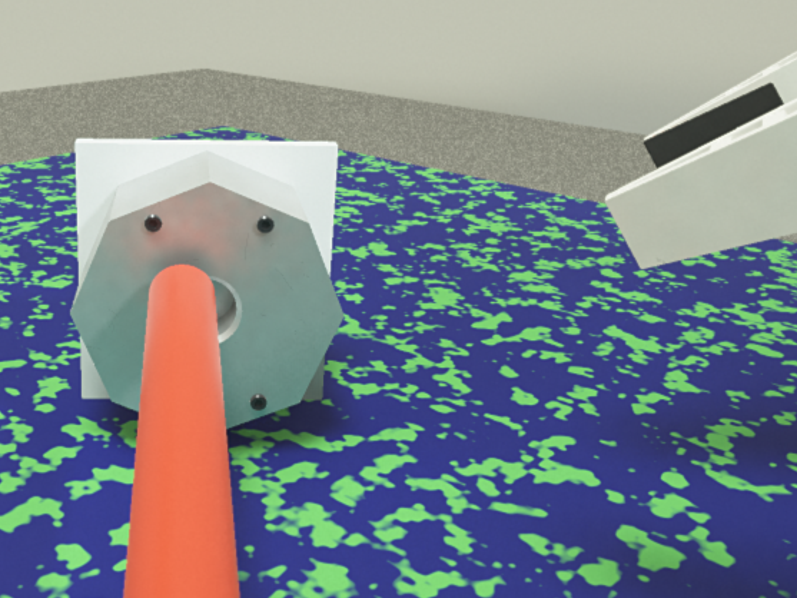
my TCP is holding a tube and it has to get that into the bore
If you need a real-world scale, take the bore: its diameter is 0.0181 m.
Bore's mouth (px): (204, 311)
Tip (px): (181, 295)
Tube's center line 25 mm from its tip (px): (181, 335)
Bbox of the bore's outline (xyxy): [172, 280, 236, 340]
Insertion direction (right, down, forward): [-0.02, -0.32, 0.95]
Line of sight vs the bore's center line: 22°
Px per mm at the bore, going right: 3.6
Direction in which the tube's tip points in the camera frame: [-0.02, -0.35, 0.94]
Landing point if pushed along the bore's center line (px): (182, 285)

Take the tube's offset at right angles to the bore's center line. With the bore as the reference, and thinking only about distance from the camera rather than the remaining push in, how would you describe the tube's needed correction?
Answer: Further from the camera

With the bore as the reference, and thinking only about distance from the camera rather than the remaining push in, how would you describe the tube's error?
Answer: Closer to the camera than the target

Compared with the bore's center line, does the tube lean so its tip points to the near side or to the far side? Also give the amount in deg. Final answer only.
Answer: 2° to the near side
